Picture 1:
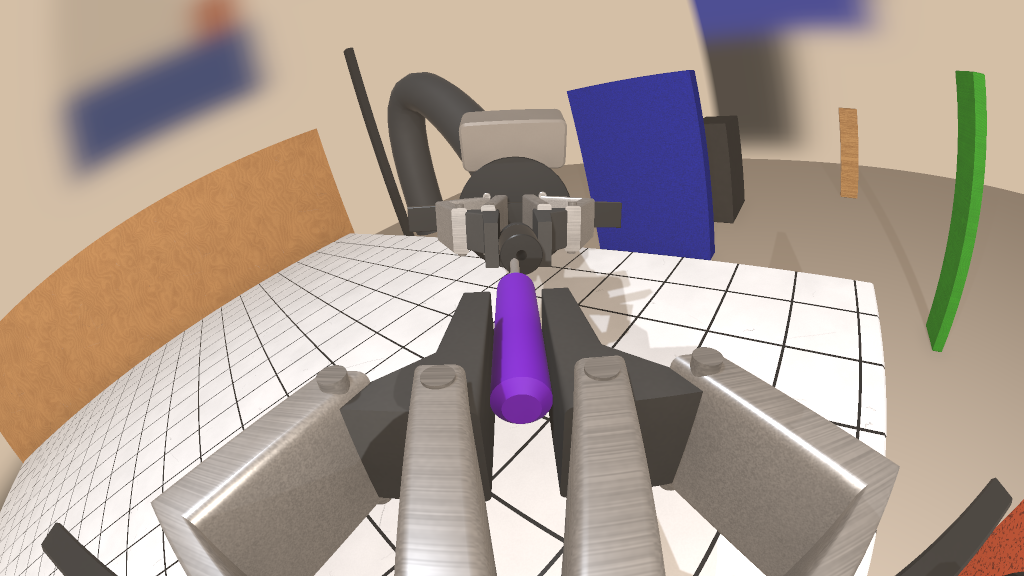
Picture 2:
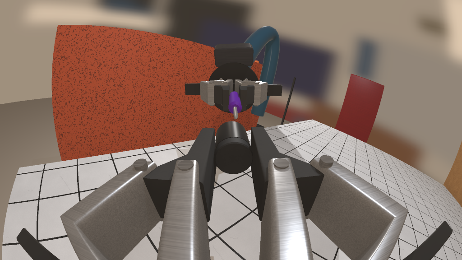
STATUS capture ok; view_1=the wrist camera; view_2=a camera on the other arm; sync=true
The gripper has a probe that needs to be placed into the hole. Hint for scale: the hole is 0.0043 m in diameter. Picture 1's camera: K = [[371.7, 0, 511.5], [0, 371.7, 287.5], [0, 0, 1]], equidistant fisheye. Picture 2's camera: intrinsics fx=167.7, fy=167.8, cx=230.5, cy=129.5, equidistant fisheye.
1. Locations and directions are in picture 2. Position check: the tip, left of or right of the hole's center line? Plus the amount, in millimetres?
right, 4 mm
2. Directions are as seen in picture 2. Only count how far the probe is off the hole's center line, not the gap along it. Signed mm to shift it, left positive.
4 mm
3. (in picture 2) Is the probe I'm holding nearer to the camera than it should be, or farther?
It's nearer than it should be.
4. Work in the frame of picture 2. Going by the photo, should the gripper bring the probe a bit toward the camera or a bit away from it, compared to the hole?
A bit away from the camera, 3 mm.
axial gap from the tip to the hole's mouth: 16 mm
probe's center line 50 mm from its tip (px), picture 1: [517, 330]
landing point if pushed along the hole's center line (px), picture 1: [511, 246]
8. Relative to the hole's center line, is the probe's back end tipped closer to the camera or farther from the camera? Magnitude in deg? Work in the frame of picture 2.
farther, 2 degrees
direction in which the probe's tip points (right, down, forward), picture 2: [0.00, 0.39, -0.92]
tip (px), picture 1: [514, 258]
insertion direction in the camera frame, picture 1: [-0.06, -0.36, 0.93]
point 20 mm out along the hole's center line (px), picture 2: [229, 121]
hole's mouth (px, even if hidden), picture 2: [231, 135]
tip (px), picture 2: [236, 119]
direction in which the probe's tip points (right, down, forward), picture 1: [-0.01, -0.39, 0.92]
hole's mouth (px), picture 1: [521, 255]
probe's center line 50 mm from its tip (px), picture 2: [234, 101]
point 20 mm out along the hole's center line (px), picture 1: [526, 271]
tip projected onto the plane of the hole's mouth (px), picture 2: [238, 129]
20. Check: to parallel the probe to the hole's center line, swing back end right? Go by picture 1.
yes
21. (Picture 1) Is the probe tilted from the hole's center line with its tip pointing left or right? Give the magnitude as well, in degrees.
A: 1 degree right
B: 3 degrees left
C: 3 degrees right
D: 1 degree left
C
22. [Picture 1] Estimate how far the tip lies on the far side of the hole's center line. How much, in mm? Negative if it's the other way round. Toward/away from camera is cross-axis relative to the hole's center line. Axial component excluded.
-4
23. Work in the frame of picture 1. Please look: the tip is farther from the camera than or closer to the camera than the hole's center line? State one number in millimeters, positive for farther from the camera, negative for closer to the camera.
-4
